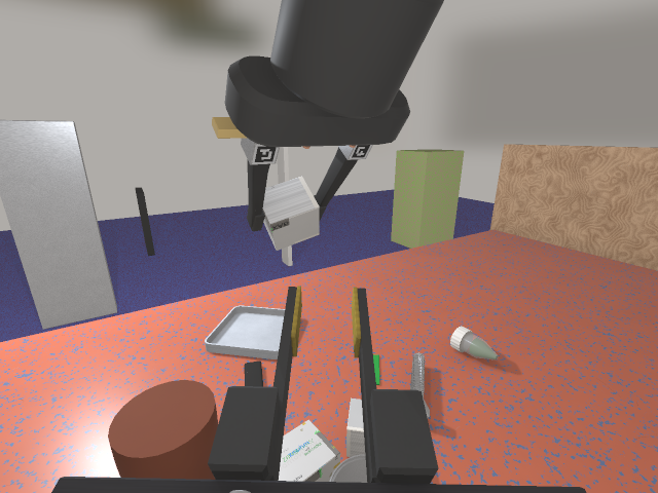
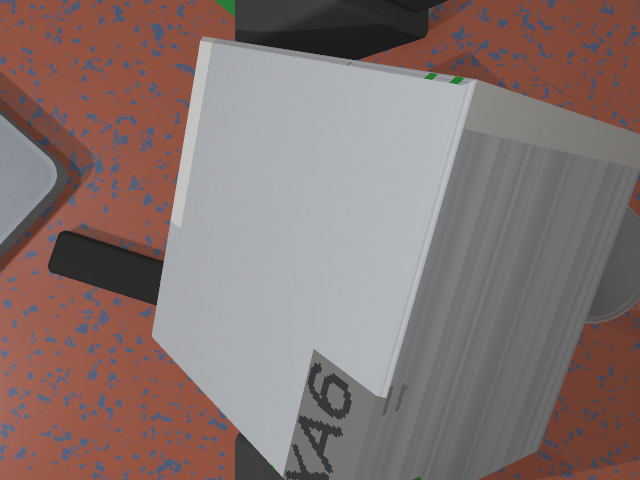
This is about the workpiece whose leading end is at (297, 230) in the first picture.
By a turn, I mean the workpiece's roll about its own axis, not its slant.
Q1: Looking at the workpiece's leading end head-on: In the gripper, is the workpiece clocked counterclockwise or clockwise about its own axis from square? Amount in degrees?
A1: 19.1° counterclockwise
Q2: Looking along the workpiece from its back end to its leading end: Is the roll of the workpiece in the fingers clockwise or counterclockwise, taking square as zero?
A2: Clockwise
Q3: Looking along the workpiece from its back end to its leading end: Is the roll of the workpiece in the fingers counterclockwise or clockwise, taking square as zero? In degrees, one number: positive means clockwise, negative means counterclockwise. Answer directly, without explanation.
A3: 19.1
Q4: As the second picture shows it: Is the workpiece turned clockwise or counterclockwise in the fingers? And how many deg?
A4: 19.1° clockwise
